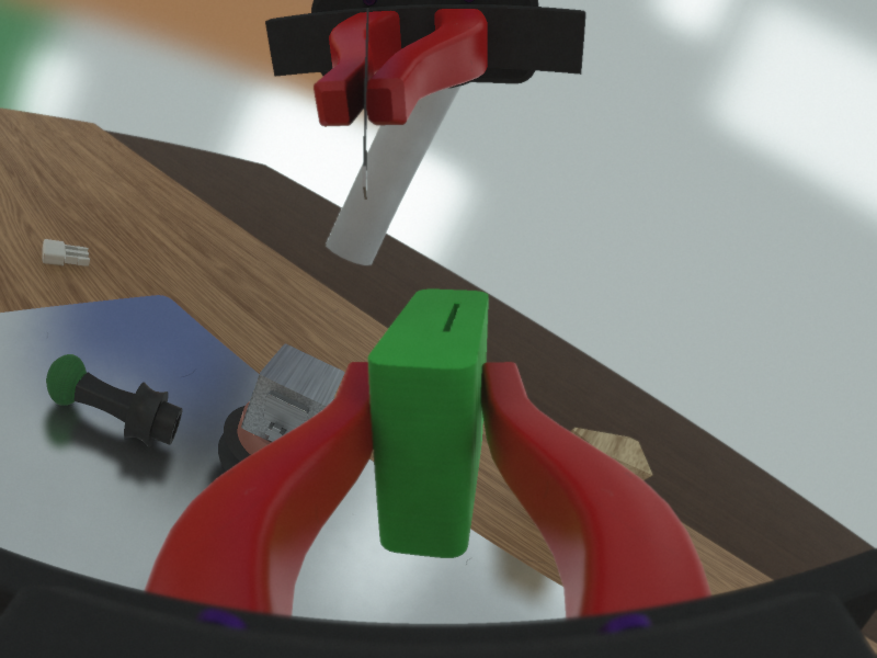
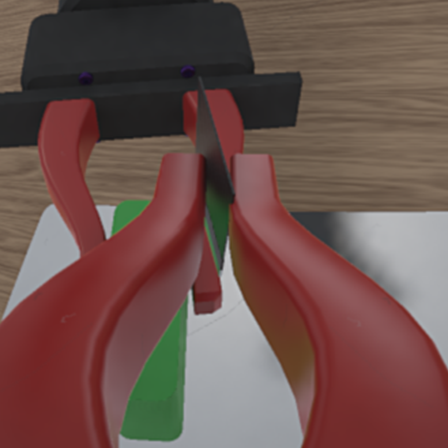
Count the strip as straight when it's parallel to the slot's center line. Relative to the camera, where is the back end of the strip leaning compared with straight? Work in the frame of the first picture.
Away from the camera

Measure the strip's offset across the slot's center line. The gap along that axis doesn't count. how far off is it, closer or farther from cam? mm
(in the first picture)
closer, 1.5 mm

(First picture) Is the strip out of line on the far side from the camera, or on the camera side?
On the camera side, 1.5 mm.

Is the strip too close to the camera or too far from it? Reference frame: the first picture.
Too close

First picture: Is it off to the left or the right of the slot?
left

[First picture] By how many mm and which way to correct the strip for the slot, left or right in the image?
18.6 mm right

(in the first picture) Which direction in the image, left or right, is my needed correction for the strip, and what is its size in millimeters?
Right, 18.6 mm
